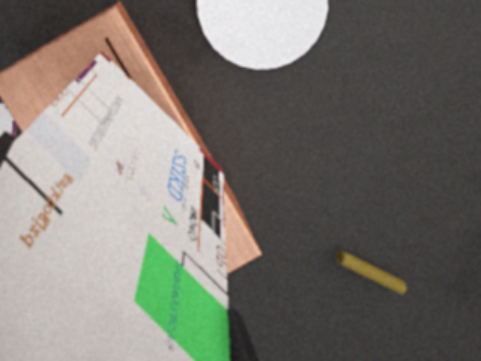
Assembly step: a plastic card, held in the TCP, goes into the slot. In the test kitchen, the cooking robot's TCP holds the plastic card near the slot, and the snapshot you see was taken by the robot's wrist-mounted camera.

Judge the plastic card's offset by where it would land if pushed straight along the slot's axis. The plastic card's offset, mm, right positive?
4.9 mm

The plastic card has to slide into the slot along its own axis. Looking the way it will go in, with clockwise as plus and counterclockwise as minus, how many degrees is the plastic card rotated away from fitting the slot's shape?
-16°

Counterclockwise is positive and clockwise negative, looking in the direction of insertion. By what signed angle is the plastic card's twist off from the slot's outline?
+16°

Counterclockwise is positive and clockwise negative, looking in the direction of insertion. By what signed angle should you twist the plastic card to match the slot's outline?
-16°

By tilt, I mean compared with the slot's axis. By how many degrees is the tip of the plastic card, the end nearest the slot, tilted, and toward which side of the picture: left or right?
13° to the right

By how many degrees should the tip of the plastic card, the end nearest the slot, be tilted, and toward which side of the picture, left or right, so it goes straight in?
13° to the left

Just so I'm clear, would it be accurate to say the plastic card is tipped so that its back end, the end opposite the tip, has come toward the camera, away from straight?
No

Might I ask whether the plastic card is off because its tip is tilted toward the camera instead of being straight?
Yes

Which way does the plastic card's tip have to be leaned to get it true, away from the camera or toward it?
Away
